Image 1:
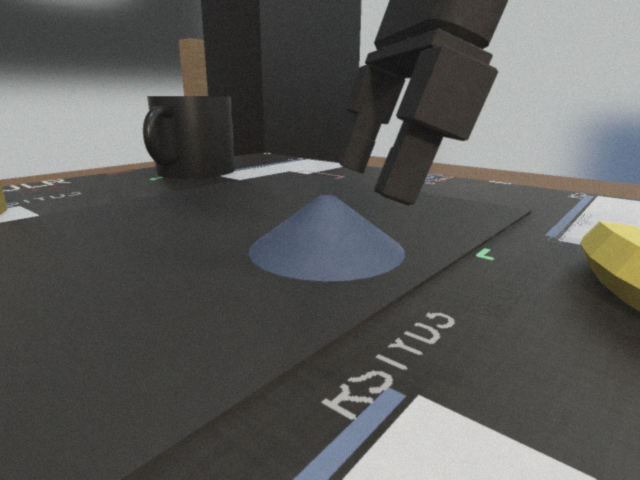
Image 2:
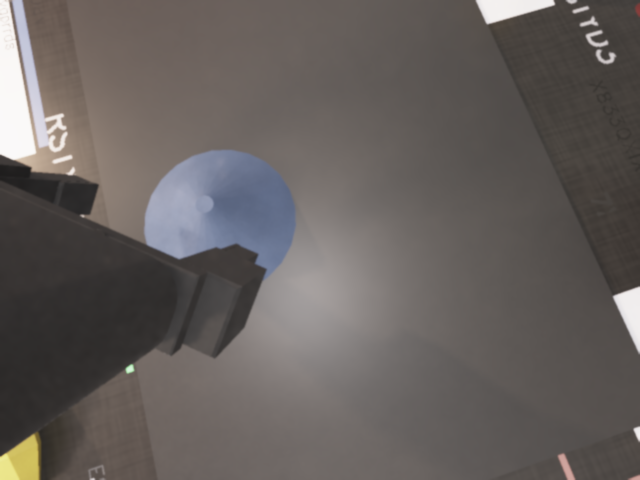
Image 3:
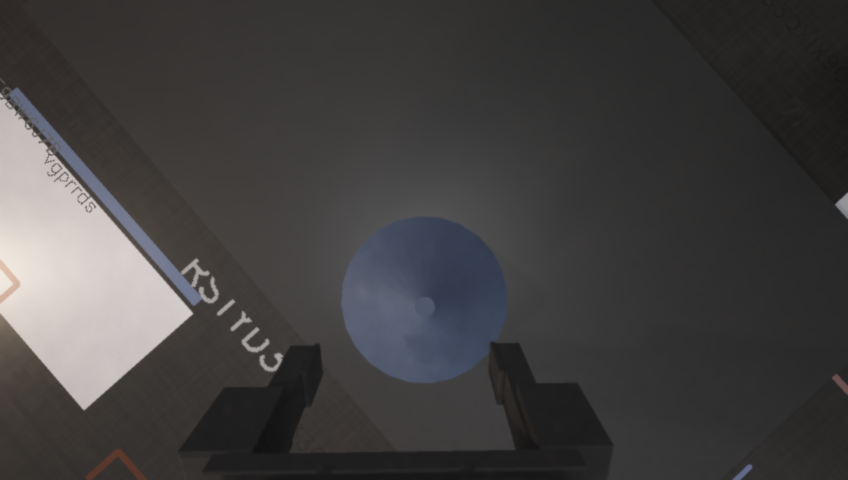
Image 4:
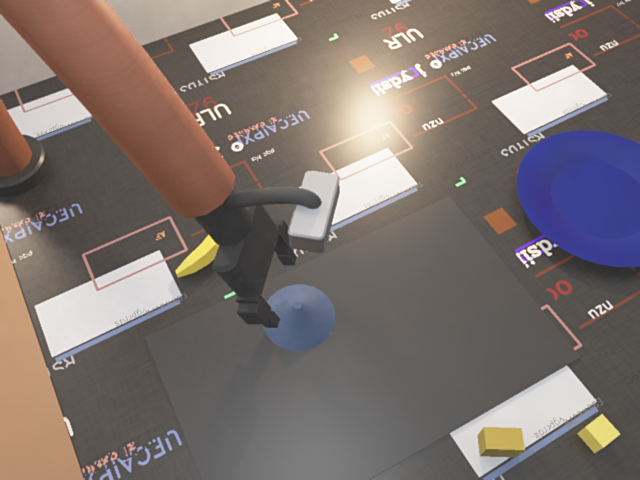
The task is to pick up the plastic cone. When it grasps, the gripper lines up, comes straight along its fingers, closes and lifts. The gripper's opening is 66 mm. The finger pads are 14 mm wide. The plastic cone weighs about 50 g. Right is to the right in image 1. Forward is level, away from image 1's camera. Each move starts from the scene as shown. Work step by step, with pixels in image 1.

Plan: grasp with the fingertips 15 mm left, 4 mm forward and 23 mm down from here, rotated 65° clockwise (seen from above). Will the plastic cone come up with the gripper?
Open fingertips: (279, 233) and (383, 213)
Their height above the table: 15 mm
Way in: clear.
The fingers overlap it by 13 mm from their tips.
They meet a corner or a slope.
That's too steep for friction to hold.
Answer: No

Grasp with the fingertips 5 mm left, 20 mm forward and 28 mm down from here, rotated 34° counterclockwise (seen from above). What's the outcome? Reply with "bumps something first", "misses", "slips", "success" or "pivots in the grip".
Open fingertips: (313, 211) and (400, 237)
Their height above the table: 10 mm
Way in: clear.
The fingers overlap it by 7 mm from their tips.
They meet a corner or a slope.
That's too steep for friction to hold.
Answer: slips
